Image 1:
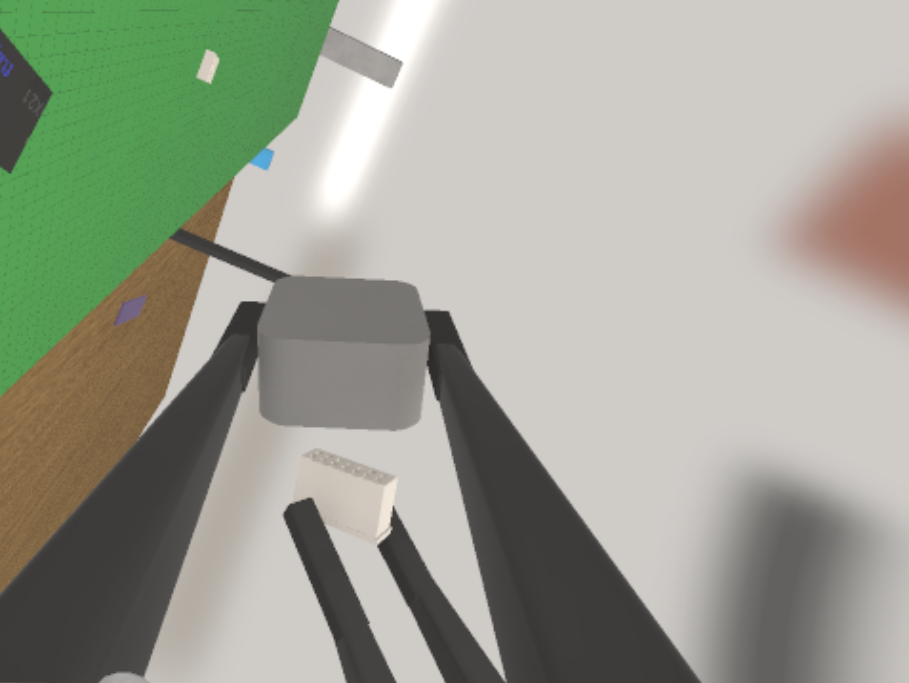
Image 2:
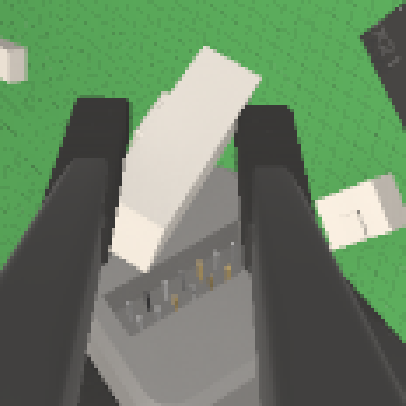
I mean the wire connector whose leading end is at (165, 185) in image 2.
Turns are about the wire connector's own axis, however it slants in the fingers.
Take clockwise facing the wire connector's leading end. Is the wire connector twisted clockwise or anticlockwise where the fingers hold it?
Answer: anticlockwise
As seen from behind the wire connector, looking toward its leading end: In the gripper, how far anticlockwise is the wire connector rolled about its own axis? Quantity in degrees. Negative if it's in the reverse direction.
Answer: -26.6
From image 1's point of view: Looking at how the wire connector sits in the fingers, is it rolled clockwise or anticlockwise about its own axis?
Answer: anticlockwise
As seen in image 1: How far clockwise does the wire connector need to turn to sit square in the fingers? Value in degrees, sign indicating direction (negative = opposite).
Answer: 26.6
